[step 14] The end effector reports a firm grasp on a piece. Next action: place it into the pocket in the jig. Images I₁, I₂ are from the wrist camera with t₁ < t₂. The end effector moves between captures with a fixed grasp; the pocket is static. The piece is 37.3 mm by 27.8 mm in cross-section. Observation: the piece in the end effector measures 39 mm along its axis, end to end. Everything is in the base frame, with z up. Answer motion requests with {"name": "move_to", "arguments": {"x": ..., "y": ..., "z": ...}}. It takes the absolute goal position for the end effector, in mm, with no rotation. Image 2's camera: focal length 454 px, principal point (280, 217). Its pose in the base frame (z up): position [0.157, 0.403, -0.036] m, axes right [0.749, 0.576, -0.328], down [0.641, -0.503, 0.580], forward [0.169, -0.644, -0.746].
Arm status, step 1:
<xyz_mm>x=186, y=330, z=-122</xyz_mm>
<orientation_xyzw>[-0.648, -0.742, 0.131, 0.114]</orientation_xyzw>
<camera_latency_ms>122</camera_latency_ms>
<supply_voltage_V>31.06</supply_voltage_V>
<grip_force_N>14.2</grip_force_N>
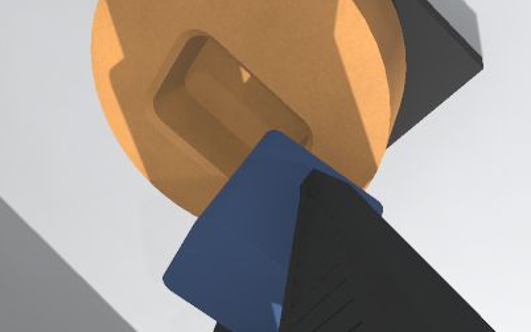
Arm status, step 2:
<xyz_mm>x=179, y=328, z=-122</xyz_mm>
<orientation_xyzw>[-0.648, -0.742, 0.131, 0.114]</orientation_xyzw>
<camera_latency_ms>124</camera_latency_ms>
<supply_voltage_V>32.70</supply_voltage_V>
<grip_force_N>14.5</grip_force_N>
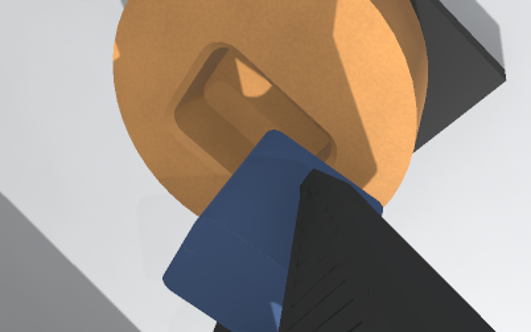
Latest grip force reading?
14.5 N
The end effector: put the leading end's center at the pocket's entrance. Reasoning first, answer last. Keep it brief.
Now at x=179, y=328, z=-122
Move by x=-23, y=-1, z=-6
x: 179 - 23 = 156
y: 328 - 1 = 327
z: -122 - 6 = -128
Answer: {"name": "move_to", "arguments": {"x": 156, "y": 327, "z": -128}}
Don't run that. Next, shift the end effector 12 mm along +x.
{"name": "move_to", "arguments": {"x": 191, "y": 328, "z": -122}}
